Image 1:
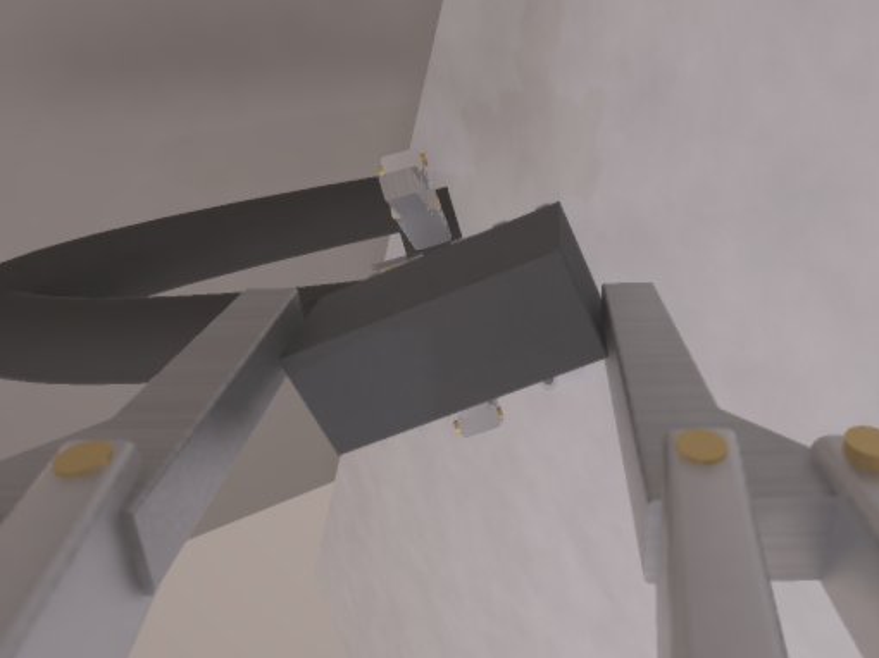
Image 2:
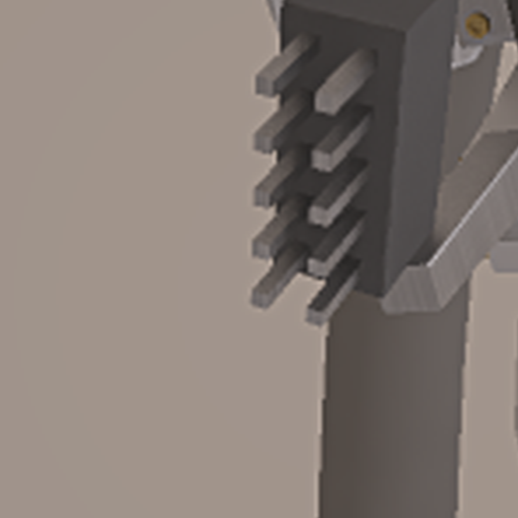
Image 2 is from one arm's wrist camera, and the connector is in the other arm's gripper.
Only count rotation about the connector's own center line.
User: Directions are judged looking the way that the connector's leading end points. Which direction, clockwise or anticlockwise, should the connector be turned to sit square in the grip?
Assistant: clockwise
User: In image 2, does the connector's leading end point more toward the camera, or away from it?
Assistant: toward
